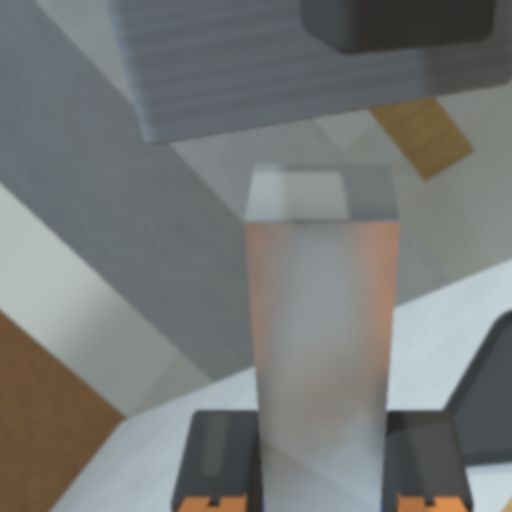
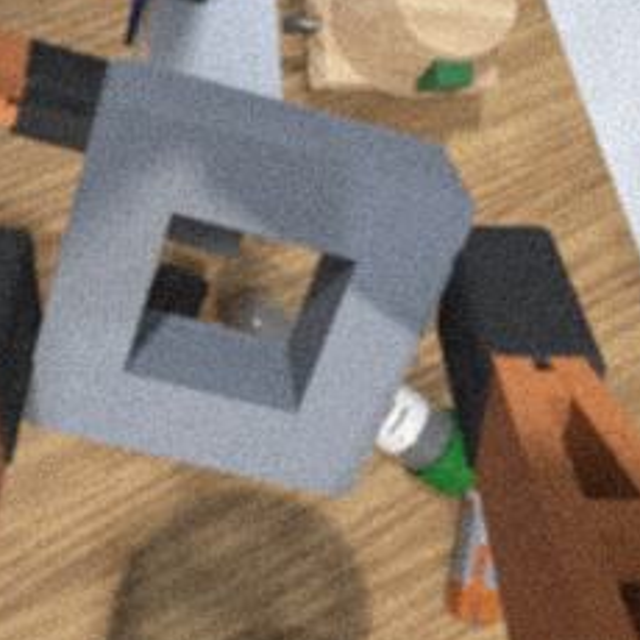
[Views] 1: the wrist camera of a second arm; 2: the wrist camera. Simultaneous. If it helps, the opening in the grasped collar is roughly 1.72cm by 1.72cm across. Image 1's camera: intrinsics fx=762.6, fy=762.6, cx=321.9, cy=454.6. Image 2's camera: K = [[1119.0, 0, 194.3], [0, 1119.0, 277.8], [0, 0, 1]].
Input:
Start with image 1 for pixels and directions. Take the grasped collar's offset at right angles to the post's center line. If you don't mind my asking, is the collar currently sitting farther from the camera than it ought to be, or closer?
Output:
farther

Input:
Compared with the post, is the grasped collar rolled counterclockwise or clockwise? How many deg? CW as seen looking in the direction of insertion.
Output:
counterclockwise, 3 degrees

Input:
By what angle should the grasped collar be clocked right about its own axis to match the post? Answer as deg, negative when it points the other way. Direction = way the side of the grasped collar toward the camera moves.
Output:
-3

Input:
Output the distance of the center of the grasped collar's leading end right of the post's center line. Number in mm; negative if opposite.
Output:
-0.5

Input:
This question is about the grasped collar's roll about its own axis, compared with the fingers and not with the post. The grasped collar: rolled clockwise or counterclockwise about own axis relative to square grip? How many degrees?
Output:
clockwise, 17 degrees

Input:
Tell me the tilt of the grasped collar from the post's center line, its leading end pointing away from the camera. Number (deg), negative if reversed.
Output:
1

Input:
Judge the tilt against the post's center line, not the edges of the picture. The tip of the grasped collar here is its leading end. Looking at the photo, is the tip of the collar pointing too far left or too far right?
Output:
It's pointing too far right.

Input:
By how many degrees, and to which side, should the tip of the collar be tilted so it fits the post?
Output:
8° to the left
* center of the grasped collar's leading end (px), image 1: (318, 63)
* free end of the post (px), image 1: (322, 191)
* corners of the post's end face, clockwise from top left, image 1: (254, 164), (389, 164), (400, 222), (244, 222)
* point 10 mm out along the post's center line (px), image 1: (322, 96)
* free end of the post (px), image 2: (189, 182)
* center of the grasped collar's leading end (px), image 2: (233, 253)
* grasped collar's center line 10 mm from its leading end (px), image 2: (236, 301)
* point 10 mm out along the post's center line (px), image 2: (186, 233)
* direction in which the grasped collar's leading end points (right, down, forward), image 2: [0.00, -0.47, 0.88]
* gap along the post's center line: 11.8 mm
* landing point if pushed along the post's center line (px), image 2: (233, 193)
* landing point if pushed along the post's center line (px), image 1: (318, 174)

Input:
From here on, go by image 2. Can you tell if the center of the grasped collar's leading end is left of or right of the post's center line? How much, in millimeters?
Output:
right, 4.9 mm

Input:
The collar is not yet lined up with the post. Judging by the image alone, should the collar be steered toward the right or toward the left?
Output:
Toward the left
